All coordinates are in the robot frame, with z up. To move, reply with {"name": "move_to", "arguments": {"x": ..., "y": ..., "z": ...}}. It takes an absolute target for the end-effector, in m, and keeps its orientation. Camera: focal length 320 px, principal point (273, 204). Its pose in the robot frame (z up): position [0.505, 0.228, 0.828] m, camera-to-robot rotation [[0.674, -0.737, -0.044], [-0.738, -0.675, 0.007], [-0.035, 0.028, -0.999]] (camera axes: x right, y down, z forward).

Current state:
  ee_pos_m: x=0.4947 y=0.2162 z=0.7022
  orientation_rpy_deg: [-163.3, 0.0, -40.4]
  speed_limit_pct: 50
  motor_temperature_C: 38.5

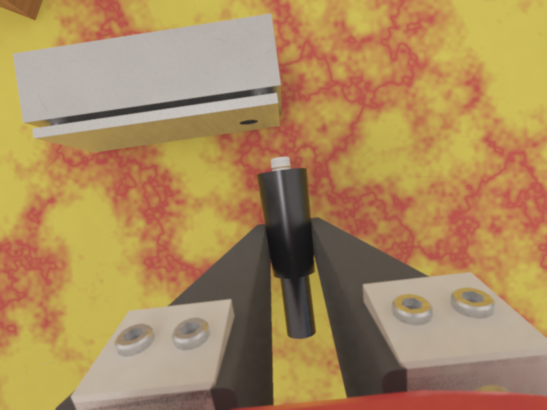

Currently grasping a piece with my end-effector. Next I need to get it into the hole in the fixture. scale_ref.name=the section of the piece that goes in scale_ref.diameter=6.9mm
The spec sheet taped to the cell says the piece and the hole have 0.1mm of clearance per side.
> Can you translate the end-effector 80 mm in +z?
{"name": "move_to", "arguments": {"x": 0.4947, "y": 0.2162, "z": 0.7822}}
